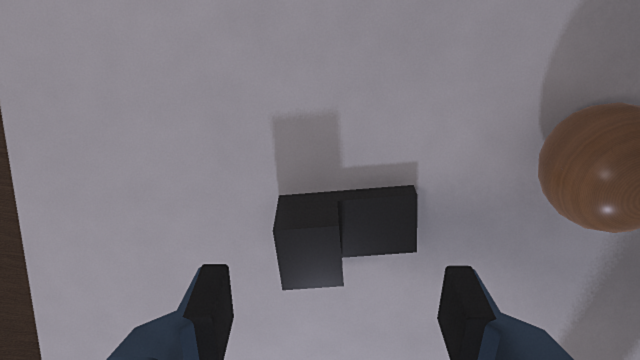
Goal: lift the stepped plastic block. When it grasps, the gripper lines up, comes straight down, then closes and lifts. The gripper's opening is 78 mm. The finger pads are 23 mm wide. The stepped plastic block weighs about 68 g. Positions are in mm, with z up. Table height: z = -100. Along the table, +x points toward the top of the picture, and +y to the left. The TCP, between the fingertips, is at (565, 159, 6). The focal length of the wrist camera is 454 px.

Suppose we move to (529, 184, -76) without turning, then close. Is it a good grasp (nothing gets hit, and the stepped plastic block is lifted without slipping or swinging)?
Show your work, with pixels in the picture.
Open fingertips: (219, 245) and (356, 246)
Their height above the table: 24 mm
Way in: clear.
The fingers overlap it by 14 mm from their tips.
Width at the pads: 34 mm
Once gripped, the pads press on it head-on.
Weight: about 68 g
Center of mass: (330, 233), 12 mm horizontally from the middle of where it's gripped
The pads can hold that.
Answer: Yes
